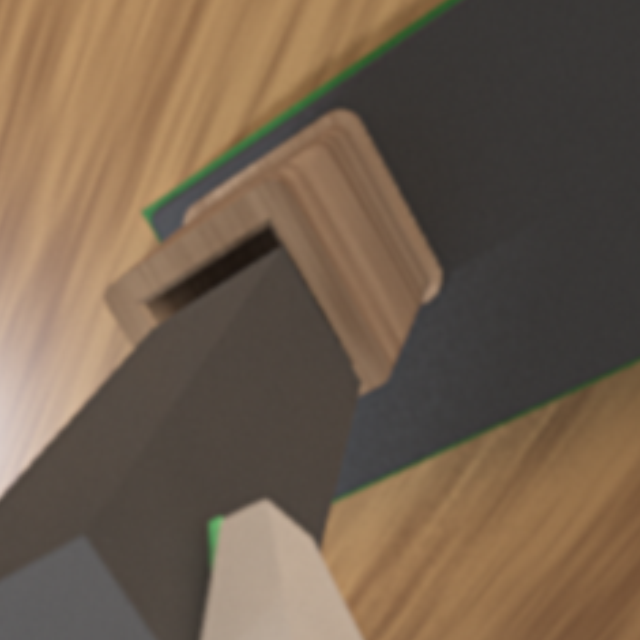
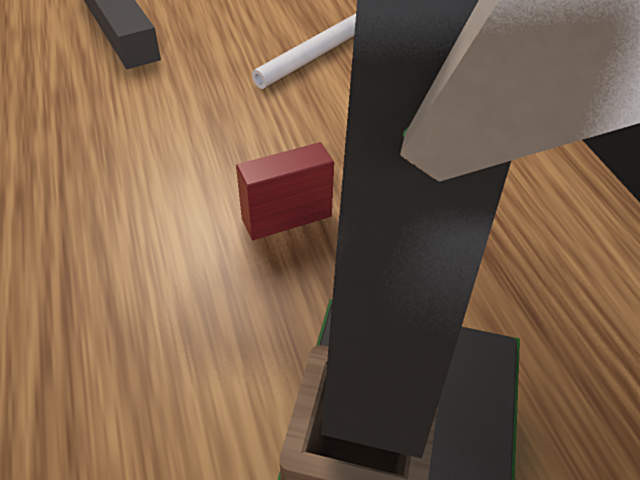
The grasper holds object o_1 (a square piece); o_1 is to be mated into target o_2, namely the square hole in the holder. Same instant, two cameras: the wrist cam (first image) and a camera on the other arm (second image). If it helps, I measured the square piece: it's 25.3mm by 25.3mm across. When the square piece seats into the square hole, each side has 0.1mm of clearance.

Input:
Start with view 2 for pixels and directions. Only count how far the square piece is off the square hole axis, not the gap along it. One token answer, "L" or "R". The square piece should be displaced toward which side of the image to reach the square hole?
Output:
L

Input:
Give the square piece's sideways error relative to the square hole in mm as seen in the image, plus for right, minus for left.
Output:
+3 mm

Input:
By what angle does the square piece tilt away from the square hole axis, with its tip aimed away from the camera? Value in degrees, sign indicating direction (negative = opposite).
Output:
-6.2

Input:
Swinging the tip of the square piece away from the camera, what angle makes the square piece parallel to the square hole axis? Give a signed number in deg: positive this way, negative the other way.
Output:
6.2

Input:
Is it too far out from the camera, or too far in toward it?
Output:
Too far out from the camera, 2 mm.

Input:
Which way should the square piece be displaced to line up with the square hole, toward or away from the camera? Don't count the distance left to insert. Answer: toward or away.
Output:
toward

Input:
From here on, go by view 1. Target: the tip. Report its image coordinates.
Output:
(255, 355)

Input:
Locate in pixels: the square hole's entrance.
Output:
(243, 333)

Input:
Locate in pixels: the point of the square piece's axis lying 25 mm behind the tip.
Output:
(230, 400)

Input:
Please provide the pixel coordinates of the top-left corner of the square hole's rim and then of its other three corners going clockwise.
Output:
(143, 305), (267, 226), (346, 362), (221, 429)

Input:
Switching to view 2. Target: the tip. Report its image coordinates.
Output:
(379, 403)

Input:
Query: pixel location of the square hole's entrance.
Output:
(363, 416)

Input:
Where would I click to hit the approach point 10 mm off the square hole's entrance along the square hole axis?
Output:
(366, 399)

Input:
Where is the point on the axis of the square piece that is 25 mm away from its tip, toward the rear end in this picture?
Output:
(390, 343)

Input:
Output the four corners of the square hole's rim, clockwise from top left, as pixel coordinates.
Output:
(328, 365), (418, 385), (404, 474), (305, 450)

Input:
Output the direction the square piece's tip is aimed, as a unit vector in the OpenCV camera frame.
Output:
[-0.04, 0.74, 0.68]

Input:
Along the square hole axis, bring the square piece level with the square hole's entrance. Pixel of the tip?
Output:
(377, 412)

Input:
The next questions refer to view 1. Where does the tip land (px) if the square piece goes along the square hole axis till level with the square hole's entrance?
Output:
(263, 344)
